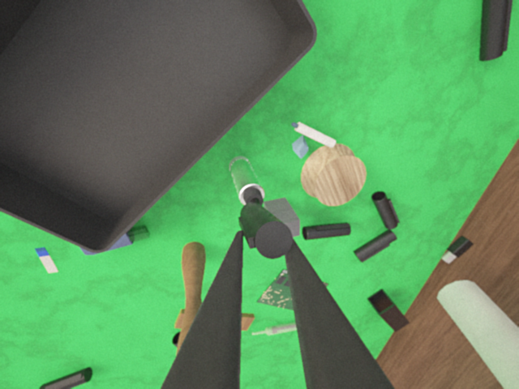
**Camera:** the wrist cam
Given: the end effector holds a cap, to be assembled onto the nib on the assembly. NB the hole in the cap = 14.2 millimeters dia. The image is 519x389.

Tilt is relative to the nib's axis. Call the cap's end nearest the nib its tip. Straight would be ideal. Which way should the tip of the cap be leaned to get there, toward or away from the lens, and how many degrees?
Toward the lens, 22°
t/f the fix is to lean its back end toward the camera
false
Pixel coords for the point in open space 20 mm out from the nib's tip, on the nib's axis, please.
[264, 224]
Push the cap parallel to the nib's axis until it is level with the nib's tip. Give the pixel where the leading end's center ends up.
[250, 208]
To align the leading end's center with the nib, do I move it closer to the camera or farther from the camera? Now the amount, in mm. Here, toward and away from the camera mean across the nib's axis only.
0.0 mm
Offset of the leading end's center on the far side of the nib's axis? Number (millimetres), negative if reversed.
0.0
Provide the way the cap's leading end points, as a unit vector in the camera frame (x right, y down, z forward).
[-0.19, -0.09, 0.98]
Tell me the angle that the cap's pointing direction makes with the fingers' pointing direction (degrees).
26 degrees
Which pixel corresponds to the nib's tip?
[256, 206]
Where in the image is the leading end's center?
[252, 214]
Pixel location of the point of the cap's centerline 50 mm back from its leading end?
[271, 236]
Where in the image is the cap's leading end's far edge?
[257, 225]
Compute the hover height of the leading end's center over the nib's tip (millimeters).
6.4 mm
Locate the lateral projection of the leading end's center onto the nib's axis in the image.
[258, 211]
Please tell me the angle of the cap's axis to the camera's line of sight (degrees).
15 degrees
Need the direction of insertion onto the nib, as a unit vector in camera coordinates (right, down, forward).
[-0.24, -0.47, 0.85]
